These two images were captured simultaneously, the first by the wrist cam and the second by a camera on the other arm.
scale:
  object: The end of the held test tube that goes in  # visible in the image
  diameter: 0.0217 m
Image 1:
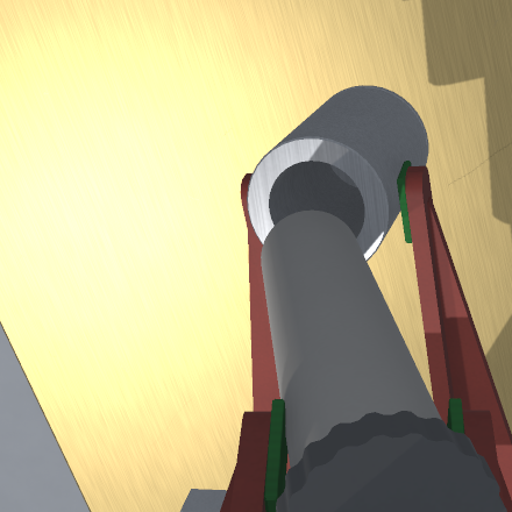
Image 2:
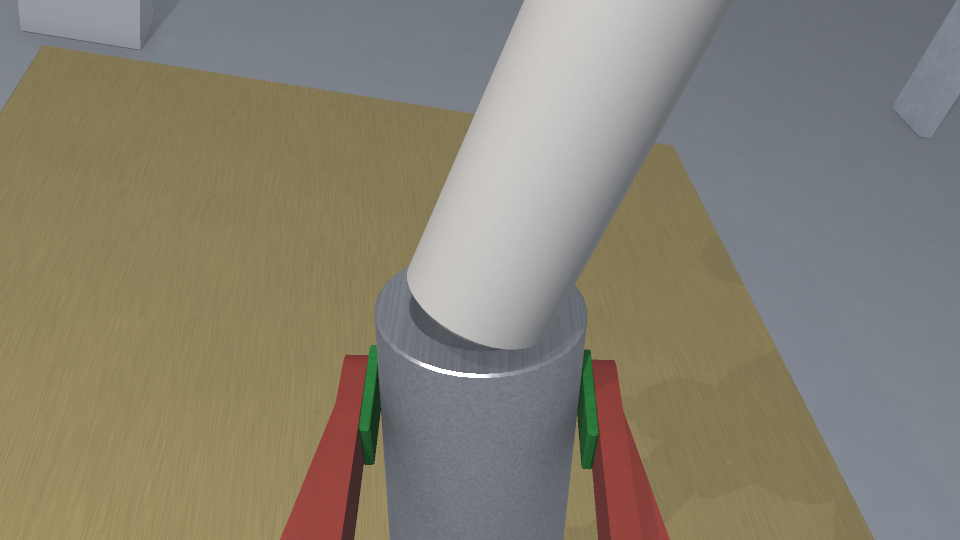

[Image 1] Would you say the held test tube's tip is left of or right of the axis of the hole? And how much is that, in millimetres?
0 mm

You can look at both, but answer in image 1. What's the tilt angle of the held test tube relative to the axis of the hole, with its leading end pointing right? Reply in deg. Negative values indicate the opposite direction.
-21

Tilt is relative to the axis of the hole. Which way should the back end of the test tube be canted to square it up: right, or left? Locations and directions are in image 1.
It should be canted left.

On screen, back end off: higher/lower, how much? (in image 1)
Higher, 5°

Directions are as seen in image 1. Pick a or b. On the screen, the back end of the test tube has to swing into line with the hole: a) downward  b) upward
a

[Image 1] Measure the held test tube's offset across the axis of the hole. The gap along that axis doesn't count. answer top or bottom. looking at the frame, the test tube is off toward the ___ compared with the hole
bottom

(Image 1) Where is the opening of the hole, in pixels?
(316, 208)

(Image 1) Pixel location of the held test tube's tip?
(310, 256)

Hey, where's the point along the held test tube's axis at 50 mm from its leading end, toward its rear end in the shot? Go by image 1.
(335, 342)

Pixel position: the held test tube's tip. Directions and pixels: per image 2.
(476, 302)

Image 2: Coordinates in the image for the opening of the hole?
(481, 305)

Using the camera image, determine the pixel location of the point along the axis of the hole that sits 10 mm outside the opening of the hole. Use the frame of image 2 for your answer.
(482, 251)

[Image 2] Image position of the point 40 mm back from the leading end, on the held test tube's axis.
(603, 46)

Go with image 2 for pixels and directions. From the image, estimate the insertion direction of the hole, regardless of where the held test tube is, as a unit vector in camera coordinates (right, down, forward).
[-0.02, 0.83, 0.56]

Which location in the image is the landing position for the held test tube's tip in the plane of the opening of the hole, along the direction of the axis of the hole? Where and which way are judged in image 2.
(476, 340)

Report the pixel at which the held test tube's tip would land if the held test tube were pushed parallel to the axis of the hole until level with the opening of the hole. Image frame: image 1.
(318, 245)
